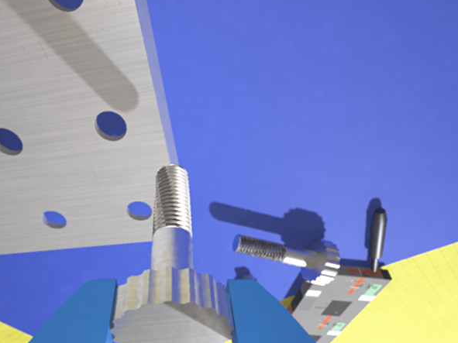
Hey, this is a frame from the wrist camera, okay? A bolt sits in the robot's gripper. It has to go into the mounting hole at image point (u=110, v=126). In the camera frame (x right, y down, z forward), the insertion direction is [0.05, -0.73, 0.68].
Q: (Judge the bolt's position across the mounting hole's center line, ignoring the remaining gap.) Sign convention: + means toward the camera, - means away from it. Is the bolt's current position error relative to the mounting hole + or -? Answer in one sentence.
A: The error is -.
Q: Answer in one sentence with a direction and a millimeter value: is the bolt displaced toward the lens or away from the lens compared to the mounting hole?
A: It is displaced 2.8 mm away from the lens.
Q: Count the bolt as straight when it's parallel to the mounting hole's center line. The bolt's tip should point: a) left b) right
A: b
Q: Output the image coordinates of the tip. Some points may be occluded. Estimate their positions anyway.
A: (172, 176)
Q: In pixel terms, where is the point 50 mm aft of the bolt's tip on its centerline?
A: (172, 292)
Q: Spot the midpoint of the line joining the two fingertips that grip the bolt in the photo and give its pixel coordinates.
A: (172, 284)
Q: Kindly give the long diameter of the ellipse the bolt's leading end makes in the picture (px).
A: 32 px
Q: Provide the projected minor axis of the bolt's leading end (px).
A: 26 px
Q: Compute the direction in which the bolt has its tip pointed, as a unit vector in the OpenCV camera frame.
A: [0.00, -0.73, 0.69]
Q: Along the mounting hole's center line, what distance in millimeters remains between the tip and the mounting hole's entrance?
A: 18.3 mm
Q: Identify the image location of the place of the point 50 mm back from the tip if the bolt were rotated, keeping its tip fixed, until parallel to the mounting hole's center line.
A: (162, 293)
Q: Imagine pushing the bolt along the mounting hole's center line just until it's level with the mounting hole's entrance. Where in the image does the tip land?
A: (174, 149)
